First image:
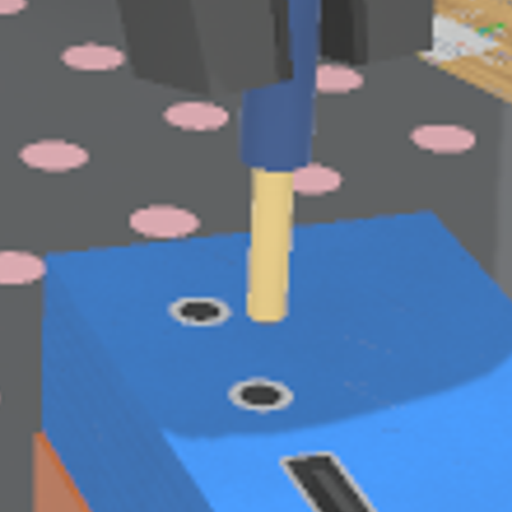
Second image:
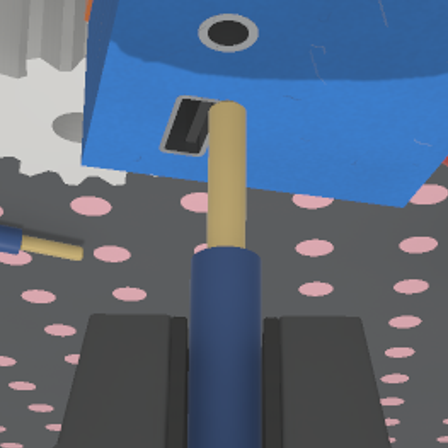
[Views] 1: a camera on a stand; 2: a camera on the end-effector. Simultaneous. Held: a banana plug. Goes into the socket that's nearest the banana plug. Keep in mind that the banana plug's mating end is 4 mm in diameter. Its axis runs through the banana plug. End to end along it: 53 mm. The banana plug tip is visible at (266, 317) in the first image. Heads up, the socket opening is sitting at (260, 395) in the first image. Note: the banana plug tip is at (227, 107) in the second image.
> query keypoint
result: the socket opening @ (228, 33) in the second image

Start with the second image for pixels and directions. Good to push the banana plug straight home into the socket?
Yes. It's lined up and straight, so push it straight in.
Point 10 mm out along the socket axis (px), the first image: (265, 309)
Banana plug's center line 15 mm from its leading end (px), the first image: (273, 184)
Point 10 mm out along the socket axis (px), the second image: (227, 113)
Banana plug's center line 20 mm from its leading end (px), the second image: (225, 279)
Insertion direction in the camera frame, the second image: [0.01, -0.96, 0.27]
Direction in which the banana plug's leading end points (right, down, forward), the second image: [0.01, -0.96, 0.27]
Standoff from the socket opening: 9.1 mm
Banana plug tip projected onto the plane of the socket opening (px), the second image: (228, 34)
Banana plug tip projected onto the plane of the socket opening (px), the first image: (261, 396)
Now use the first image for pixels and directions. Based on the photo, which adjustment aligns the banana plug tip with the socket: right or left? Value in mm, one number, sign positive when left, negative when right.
0.1
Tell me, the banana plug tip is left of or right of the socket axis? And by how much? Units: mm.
0.1 mm right
